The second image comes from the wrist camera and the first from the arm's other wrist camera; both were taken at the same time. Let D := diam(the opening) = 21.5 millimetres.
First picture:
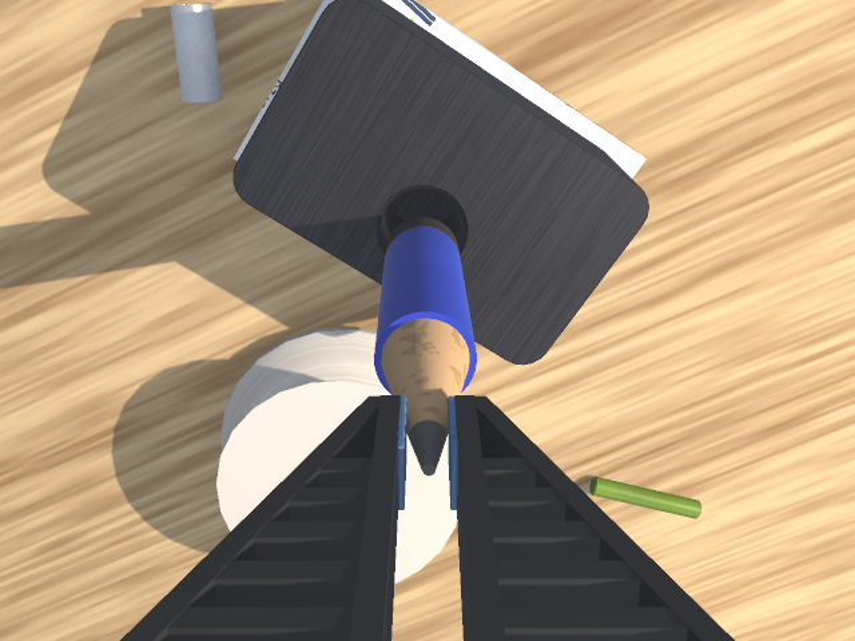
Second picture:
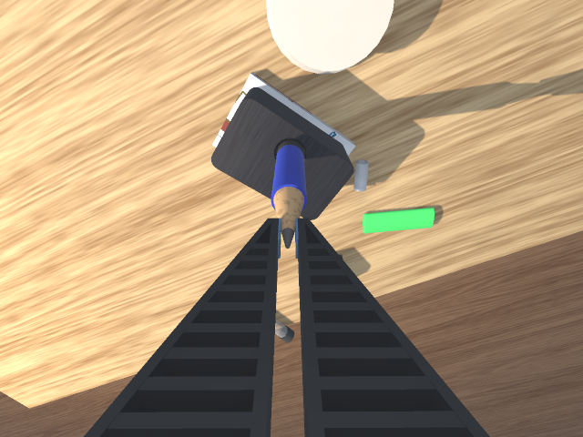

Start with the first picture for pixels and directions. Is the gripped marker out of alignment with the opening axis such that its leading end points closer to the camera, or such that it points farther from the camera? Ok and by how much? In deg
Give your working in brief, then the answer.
Leading end at [422, 251]
50 mm back along its center line: [424, 319]
If it were straight, that would be at [420, 323]
The difference has a component of 3.3 px closer to the camera
At about 4.63 px/mm, that's 3.3 / 4.63 = 0.7 mm
Its back end leans asin(0.7 / 50) = 1° that way, so its leading end points farther from the camera
=> Farther, 1°
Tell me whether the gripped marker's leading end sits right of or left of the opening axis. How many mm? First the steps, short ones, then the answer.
Leading end at [422, 251], opening at [422, 230]
Gap along the axis ≈ 7.2 mm
Pushed straight in, it lands at [422, 243]
Its miss has a component of 0.4 px right
Scale that way ≈ 3.84 px/mm
Offset = 0.4 / 3.84 = 0.1 mm
=> Right, 0.1 mm
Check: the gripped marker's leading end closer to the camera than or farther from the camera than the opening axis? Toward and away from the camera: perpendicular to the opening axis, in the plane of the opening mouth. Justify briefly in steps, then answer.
The first picture: leading end at [422, 251], opening at [422, 230]
The second picture: leading end at [290, 152], opening at [290, 154]
Let g be the gap along the axis, d the offset away from the first picture's camera, and s the offset to the right in the first picture
s ≈ 0.1 mm
In the first picture it looks 5.4 mm out along the axis: 0.26 g + 0.96 d = 5.4
In the second picture it looks -1.0 mm out along the axis: 0.33 g - 0.94 d - 0.04 s = -1.0
Solving: g = 7.3 mm, d = 3.6 mm
=> Farther
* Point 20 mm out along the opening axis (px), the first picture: [421, 252]
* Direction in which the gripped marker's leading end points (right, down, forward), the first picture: [-0.01, -0.35, 0.94]
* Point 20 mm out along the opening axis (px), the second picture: [290, 164]
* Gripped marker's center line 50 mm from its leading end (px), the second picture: [289, 183]
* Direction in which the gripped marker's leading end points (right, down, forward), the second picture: [0.01, -0.53, 0.85]
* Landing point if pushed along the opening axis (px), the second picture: [290, 149]
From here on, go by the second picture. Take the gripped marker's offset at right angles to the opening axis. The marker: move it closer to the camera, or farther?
Farther
